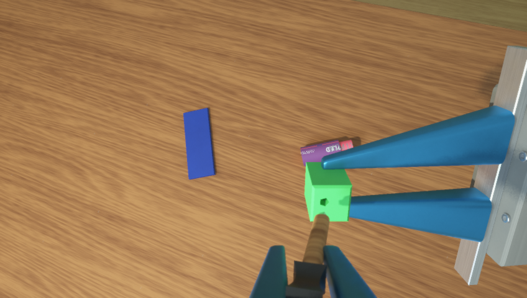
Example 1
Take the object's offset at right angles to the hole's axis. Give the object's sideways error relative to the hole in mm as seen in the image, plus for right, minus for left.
-2 mm
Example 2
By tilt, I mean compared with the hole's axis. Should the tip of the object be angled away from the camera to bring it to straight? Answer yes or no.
no
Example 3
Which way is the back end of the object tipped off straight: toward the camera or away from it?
The back end is tipped toward the camera.
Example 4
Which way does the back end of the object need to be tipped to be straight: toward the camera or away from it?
The back end needs to be tipped away from the camera.
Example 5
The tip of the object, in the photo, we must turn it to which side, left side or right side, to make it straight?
left
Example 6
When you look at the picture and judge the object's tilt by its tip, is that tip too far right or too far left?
The tip is too far right.
